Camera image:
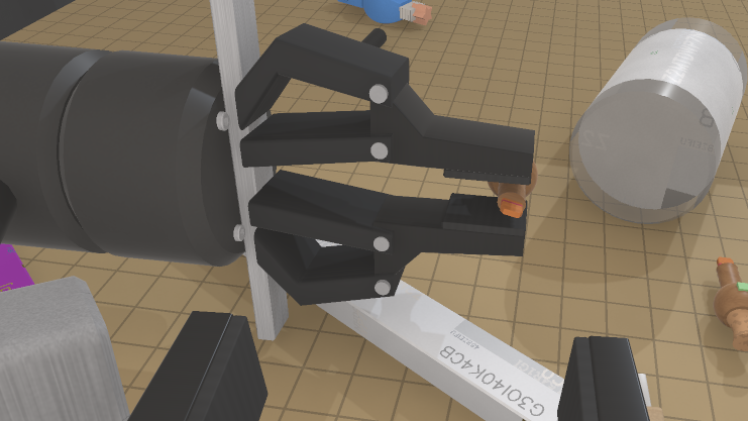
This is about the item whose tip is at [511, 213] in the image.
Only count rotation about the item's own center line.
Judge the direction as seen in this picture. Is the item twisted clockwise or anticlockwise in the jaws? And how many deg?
Clockwise, 14°
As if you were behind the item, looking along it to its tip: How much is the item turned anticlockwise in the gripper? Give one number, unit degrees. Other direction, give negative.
+14
